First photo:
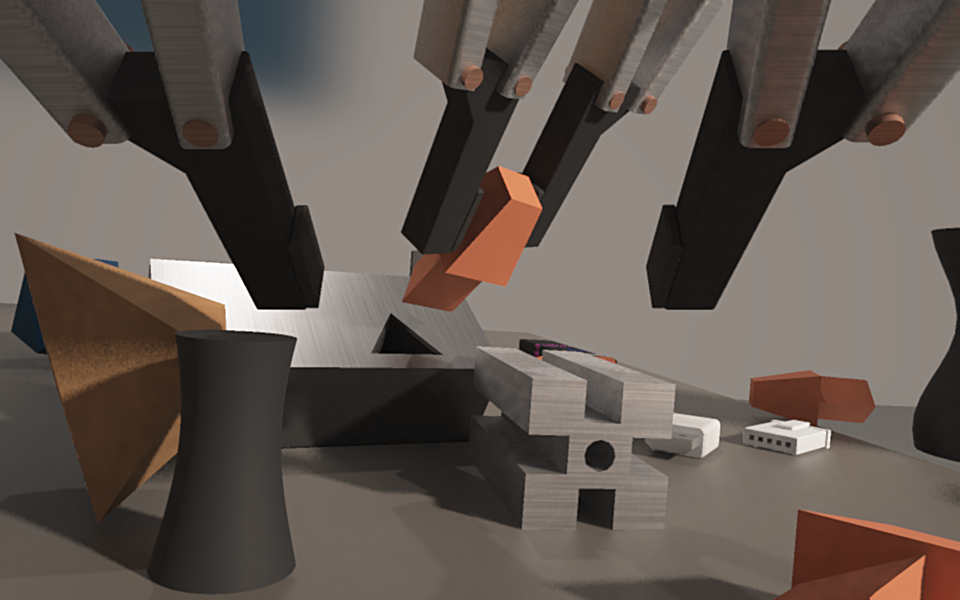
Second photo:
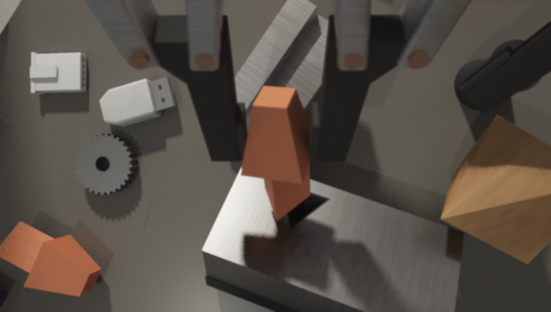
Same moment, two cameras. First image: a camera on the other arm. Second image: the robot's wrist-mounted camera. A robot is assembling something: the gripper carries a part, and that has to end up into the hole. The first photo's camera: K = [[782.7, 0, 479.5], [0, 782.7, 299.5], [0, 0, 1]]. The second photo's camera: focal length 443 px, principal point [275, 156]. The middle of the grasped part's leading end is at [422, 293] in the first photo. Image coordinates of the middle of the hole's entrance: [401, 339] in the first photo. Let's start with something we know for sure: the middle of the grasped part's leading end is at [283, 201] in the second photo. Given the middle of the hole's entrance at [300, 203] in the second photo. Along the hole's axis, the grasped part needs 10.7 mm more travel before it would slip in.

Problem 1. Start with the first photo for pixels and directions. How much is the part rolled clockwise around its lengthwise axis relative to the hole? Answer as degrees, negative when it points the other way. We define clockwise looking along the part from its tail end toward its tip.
-4
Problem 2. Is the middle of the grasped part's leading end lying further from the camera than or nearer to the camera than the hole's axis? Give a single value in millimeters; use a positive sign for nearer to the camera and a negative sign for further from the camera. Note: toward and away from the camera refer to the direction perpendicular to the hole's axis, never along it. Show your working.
The first photo: tip at [422, 293], hole at [401, 339]
The second photo: tip at [283, 201], hole at [300, 203]
Let g be the gap along the axis, d the offset away from the first photo's camera, and s the offset to the right in the first photo
s ≈ 1.2 mm
In the first photo it looks 13.9 mm out along the axis: 0.81 g + 0.59 d = 13.9
In the second photo it looks -1.1 mm out along the axis: 0.47 g - 0.75 d + 0.47 s = -1.1
Solving: g = 10.7 mm, d = 8.9 mm
Answer: -8.9
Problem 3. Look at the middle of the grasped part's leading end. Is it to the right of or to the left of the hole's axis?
right
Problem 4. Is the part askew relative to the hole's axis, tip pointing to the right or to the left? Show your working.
Tip at [422, 293]
30 mm back along its center line: [486, 223]
If it were straight, that would be at [454, 200]
The difference has a component of 38.2 px to the right
At about 3.9 px/mm, that's 38.2 / 3.9 = 9.8 mm
Its tail end leans asin(9.8 / 30) = 19° that way, so its tip points to the left
Answer: left
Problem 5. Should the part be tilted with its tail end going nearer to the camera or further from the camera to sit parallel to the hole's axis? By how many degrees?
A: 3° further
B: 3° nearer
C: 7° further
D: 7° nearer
C
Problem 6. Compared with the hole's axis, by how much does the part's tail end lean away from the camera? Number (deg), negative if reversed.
-7
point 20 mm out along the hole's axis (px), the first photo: [421, 280]
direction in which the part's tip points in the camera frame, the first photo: [-0.59, 0.59, 0.55]
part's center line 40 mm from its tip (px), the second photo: [275, 107]
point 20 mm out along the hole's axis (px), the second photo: [307, 177]
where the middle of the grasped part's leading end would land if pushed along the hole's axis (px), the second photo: [281, 214]
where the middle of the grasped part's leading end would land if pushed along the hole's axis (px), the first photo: [411, 323]
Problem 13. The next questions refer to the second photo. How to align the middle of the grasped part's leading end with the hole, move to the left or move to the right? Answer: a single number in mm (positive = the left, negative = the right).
-6.0
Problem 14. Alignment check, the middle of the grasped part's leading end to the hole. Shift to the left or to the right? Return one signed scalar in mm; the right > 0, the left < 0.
6.0
